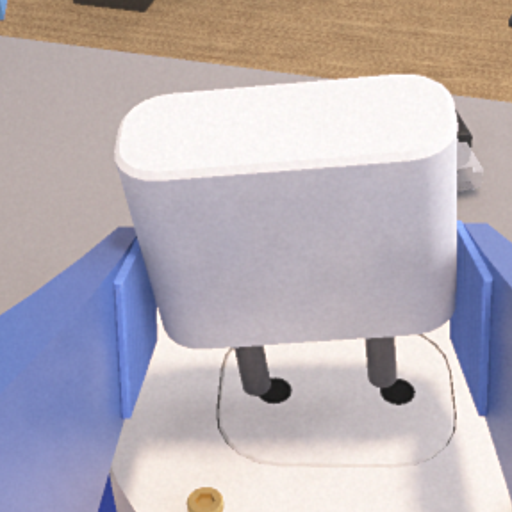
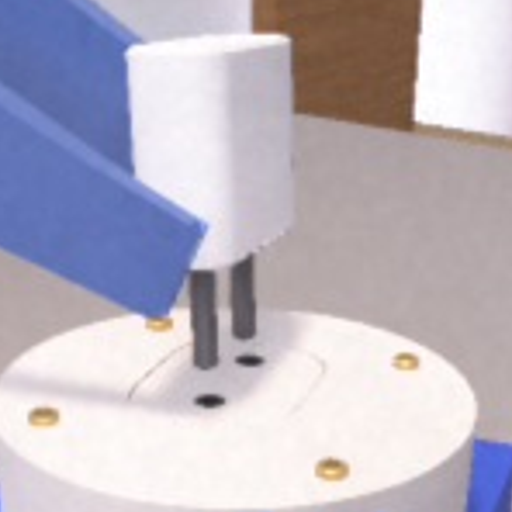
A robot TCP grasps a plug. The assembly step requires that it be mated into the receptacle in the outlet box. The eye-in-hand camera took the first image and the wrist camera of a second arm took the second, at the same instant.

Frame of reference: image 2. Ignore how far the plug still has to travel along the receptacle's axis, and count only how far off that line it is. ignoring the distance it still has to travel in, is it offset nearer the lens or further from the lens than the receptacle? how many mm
further from the lens, 3.0 mm
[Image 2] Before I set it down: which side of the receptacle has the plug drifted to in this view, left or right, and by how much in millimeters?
Left, 0.9 millimeters
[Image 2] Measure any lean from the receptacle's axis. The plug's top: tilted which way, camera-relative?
Away from the camera.
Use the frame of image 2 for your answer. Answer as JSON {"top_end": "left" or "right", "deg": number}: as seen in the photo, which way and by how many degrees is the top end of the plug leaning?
{"top_end": "left", "deg": 2}
